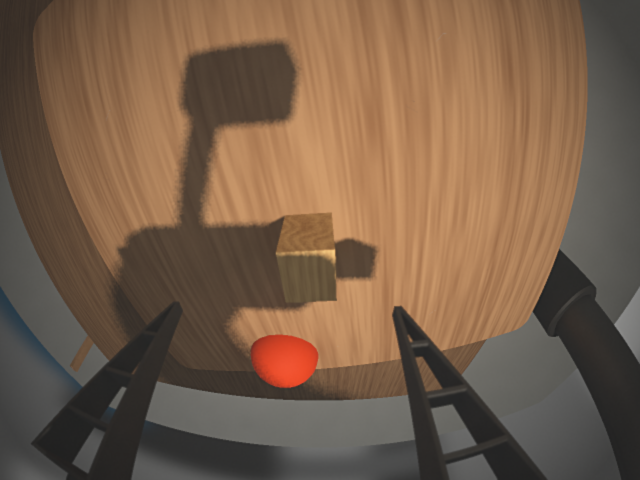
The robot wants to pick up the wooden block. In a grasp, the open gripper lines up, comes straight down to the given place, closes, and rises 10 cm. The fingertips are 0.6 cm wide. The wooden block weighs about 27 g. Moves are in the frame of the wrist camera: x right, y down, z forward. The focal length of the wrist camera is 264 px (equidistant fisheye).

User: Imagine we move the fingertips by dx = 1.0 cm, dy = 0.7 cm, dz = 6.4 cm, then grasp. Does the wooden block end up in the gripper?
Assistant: No.

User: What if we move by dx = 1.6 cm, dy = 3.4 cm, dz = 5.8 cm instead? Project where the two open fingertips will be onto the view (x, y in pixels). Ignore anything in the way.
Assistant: (248, 335) and (390, 335)

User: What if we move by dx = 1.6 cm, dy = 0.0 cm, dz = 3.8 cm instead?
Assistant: (237, 293) and (402, 292)
